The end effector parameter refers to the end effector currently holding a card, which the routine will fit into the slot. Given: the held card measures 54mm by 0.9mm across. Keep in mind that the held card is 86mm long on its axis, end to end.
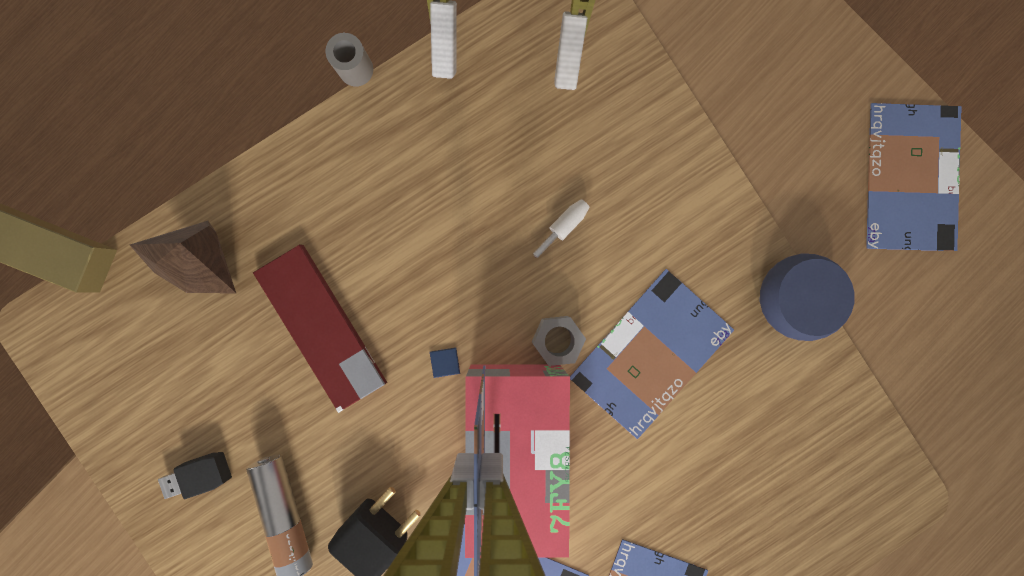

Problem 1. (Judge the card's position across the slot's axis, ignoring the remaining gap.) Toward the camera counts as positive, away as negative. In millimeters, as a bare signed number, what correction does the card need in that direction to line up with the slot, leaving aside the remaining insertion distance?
-26.4

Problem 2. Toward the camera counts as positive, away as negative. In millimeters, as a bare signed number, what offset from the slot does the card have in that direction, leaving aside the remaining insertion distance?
26.4

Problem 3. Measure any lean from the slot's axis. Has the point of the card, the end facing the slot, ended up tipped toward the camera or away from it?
Toward the camera

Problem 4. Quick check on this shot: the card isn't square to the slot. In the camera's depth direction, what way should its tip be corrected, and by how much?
Away from the camera, 2°

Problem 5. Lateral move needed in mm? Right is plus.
7.6 mm
